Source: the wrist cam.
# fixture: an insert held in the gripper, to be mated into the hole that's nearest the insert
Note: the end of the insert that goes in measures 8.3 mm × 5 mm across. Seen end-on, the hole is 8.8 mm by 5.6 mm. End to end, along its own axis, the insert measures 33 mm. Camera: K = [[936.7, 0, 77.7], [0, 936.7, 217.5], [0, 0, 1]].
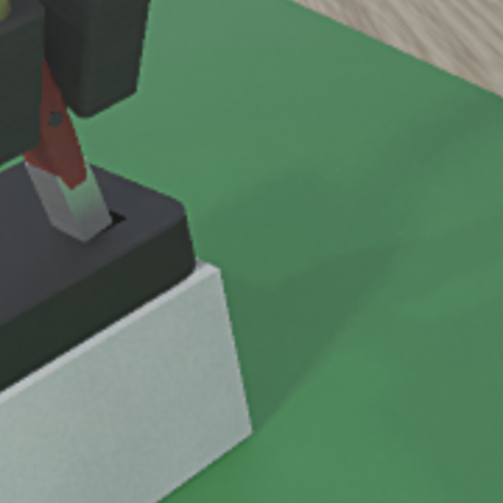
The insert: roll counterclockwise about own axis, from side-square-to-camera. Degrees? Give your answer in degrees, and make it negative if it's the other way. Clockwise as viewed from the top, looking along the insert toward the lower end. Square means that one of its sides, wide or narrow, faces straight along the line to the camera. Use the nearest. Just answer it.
24
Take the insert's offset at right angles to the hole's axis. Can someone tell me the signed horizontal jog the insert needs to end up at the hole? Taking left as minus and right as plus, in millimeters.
+1.9 mm
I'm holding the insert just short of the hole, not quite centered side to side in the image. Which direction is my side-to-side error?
Leftward.
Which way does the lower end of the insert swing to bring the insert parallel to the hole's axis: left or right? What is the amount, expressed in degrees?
left, 7 degrees
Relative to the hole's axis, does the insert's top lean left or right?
left
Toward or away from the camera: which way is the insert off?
Toward the camera
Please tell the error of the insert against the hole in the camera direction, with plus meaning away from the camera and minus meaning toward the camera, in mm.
-1.9 mm
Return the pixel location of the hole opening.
(94, 218)
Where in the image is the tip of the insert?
(82, 224)
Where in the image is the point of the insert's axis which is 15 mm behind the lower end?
(44, 136)
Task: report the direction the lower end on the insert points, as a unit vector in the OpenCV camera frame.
[0.34, 0.79, 0.51]
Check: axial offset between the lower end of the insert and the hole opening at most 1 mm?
yes
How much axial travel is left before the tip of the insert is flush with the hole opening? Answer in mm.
0.5 mm
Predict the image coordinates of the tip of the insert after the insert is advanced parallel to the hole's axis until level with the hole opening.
(83, 227)
